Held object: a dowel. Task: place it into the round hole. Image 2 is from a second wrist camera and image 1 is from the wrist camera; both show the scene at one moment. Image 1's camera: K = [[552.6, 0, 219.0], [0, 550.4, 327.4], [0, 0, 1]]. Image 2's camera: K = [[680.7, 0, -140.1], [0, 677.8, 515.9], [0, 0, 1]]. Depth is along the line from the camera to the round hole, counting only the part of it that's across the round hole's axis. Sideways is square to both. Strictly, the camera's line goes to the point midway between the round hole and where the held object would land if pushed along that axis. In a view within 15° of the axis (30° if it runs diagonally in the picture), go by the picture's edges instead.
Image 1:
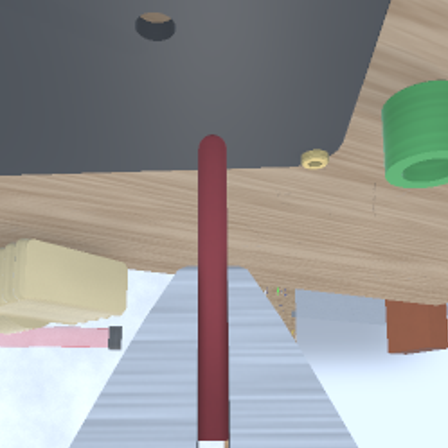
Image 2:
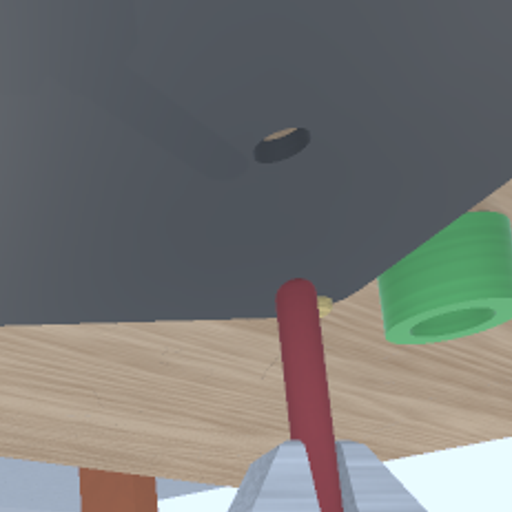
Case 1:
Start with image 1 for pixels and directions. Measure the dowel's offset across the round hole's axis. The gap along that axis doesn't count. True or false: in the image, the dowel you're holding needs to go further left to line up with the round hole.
True
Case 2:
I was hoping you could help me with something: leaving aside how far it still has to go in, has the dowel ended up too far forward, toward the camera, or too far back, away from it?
back
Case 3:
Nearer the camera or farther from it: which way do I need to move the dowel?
Nearer the camera.
